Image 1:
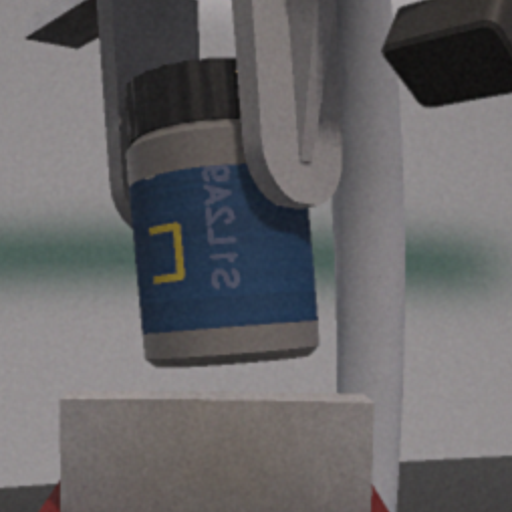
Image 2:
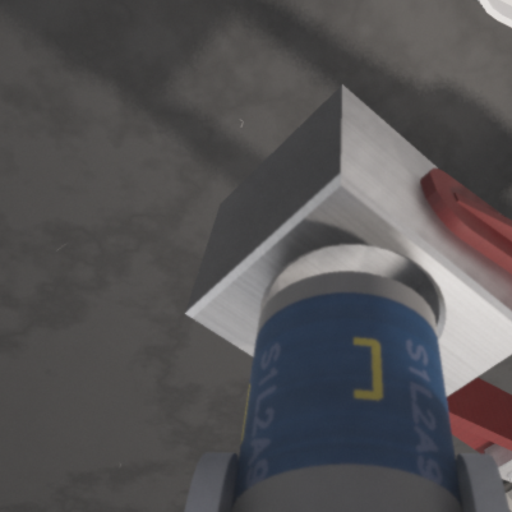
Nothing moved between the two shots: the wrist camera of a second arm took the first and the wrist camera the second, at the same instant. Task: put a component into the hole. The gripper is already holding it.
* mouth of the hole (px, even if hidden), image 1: (219, 392)
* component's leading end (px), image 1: (232, 360)
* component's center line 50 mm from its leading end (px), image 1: (211, 119)
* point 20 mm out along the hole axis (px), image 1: (219, 292)
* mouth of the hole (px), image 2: (353, 318)
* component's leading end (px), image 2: (346, 324)
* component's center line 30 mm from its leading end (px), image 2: (347, 476)
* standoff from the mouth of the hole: 7 mm
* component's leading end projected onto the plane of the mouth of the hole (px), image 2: (346, 301)
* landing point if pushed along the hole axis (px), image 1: (232, 393)
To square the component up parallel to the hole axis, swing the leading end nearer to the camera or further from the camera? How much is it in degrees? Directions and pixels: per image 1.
nearer, 5°
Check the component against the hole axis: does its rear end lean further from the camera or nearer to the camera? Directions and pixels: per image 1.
nearer
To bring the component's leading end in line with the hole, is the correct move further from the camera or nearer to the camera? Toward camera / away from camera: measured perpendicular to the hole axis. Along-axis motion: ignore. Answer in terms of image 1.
nearer
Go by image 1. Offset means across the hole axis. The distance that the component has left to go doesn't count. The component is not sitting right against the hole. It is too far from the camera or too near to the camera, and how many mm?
Too far from the camera, by 4 mm.
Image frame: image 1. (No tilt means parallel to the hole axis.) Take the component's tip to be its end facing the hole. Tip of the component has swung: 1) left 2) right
2
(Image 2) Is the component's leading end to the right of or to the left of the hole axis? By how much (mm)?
left, 1 mm
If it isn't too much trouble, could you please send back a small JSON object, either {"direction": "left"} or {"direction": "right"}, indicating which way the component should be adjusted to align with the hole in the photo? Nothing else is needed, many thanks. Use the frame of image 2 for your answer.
{"direction": "right"}
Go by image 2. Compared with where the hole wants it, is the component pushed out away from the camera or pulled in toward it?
Pulled in
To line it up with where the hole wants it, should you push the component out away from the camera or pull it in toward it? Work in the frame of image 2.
Push out
